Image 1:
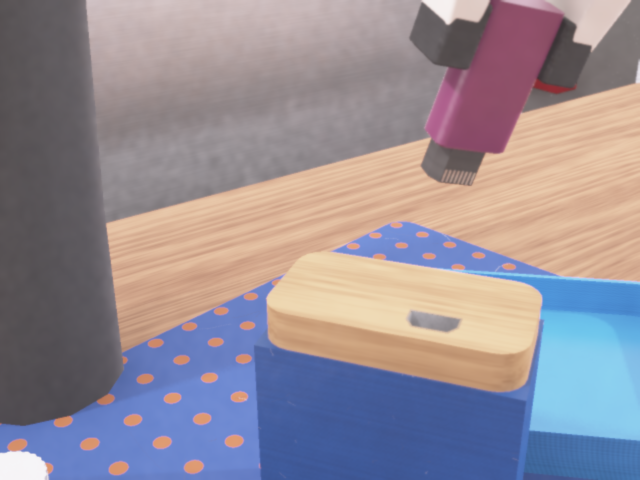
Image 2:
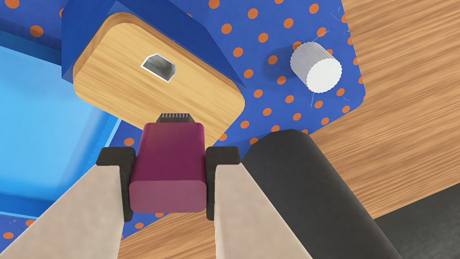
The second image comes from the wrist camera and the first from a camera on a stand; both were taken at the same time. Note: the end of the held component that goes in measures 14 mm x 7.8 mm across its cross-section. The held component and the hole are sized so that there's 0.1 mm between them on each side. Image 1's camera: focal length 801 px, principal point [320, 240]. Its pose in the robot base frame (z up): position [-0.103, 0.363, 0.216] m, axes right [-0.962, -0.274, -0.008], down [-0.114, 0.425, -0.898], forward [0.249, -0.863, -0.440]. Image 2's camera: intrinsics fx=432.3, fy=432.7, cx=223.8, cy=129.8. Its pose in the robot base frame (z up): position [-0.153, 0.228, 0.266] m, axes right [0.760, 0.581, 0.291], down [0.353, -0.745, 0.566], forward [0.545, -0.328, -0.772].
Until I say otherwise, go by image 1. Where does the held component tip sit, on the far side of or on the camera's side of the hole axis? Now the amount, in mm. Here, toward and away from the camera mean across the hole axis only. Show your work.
Image 1: tip at [449, 177], hole at [432, 321]
Image 2: tip at [175, 122], hole at [160, 66]
Let g be the gap along the axis, d the offset away from image 1's camera, and s the offset to the right in image 1
s ≈ 1.8 mm
In image 1 it looks 37.7 mm out along the axis: 0.85 g + 0.53 d = 37.7
In image 2 it looks -2.4 mm across the axis (right is positive): -0.71 d - 0.71 s = -2.4
Solving: g = 43.4 mm, d = 1.6 mm
Answer: 1.6 mm to the far side
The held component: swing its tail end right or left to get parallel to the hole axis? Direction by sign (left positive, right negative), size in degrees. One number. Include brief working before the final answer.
Tip at [449, 177]
30 mm back along its center line: [493, 70]
If it were straight, that would be at [456, 62]
The difference has a component of 36.7 px right
At about 4.2 px/mm, that's 36.7 / 4.2 = 8.7 mm
Its tail end leans asin(8.7 / 30) = 17° that way, so its tip points left
Answer: 17
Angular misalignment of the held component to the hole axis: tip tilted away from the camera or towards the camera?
away
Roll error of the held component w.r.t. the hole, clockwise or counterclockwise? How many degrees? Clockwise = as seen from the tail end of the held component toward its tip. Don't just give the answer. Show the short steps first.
Across its tip, its midline runs from [425, 174] to [471, 179]
Matched to the hole, that would run from [424, 166] to [474, 187]
So it's rolled about 38° counterclockwise
Answer: 38° counterclockwise
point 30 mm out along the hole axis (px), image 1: [438, 225]
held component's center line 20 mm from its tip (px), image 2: [173, 148]
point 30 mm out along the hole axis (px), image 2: [174, 102]
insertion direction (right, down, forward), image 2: [-0.29, -0.57, 0.77]
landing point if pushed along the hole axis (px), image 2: [155, 68]
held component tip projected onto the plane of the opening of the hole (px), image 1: [439, 319]
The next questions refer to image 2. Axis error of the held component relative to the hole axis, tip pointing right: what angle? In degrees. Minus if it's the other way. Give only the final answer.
10
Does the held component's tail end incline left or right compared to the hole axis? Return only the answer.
left
